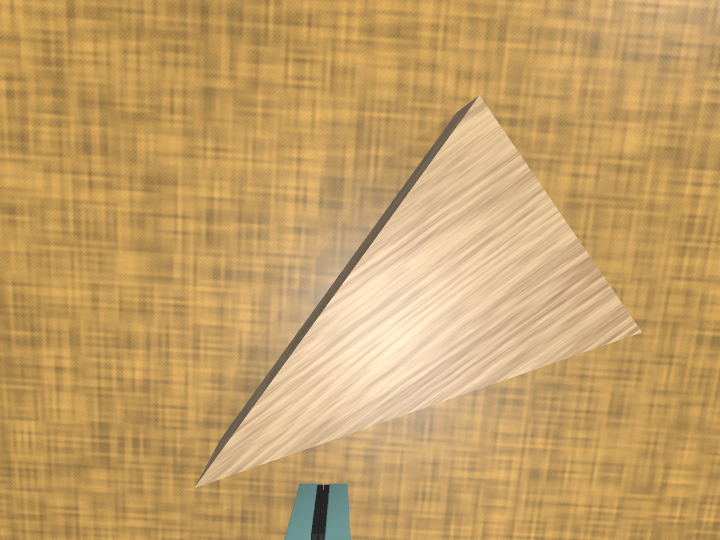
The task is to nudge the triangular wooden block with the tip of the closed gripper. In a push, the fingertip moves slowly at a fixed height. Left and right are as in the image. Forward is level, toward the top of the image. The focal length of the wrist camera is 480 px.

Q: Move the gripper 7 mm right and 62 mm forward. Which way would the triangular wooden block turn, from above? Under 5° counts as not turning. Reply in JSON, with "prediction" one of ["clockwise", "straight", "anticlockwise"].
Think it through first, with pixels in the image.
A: The push goes from (323, 501) to (343, 310).
In the image, it goes mostly up.
The center of mass is at (425, 302).
The push's line passes left of the center of mass.
Pushing up, left of the center of mass, turns it clockwise.
Answer: {"prediction": "clockwise"}
